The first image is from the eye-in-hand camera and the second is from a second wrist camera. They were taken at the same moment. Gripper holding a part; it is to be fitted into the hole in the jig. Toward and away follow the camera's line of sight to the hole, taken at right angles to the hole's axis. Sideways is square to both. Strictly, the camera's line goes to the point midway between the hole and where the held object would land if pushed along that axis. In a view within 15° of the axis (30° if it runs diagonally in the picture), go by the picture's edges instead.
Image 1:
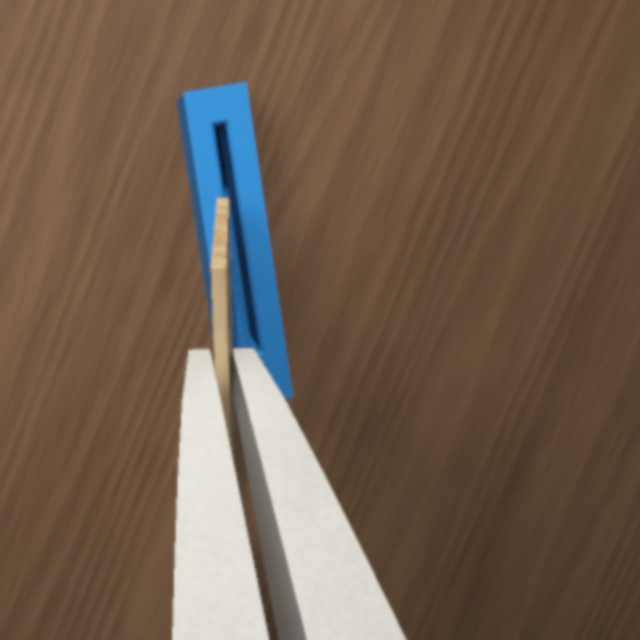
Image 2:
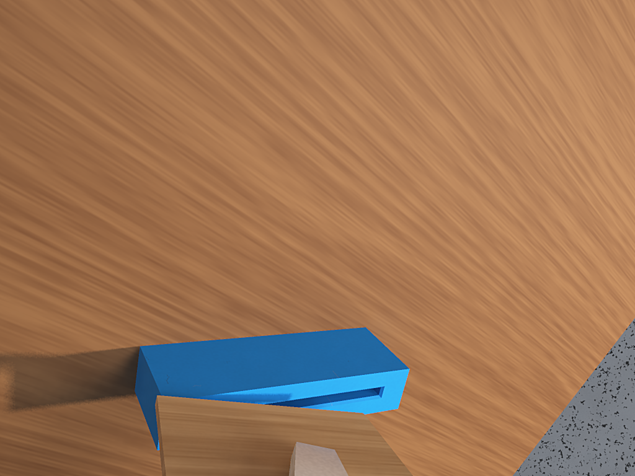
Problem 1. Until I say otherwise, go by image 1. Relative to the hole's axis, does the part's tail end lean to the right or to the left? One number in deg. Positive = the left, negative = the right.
+8

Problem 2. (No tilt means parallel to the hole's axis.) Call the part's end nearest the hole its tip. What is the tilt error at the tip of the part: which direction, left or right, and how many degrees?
Right, 8°

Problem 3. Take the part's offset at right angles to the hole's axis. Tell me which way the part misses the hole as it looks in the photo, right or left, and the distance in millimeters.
Left, 3.4 millimeters

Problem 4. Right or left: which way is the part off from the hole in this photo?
It's off to the left.

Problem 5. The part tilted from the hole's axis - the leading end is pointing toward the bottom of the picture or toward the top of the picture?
Up

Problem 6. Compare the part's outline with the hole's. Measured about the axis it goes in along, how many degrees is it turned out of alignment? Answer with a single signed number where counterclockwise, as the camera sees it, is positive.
-6 degrees

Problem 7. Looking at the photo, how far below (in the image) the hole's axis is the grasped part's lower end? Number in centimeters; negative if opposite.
+1.56

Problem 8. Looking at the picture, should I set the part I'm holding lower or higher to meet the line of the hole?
higher
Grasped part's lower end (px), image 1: [226, 312]
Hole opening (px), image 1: [237, 239]
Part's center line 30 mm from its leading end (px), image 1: [223, 388]
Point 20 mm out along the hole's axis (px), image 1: [253, 251]
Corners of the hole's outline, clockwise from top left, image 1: [214, 125], [226, 123], [261, 352], [248, 353]
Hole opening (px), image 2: [301, 404]
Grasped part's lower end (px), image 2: [265, 408]
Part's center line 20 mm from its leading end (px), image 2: [285, 451]
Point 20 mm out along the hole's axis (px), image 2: [337, 453]
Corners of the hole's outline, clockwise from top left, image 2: [207, 414], [382, 388], [380, 396], [206, 423]
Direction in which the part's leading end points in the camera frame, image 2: [-0.30, -0.20, 0.93]
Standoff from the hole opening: 0.65 cm
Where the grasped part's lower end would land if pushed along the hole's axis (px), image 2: [255, 393]
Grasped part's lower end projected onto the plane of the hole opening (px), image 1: [222, 305]

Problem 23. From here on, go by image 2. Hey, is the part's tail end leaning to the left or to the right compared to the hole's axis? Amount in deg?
Left, 3 degrees

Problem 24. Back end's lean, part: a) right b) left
b
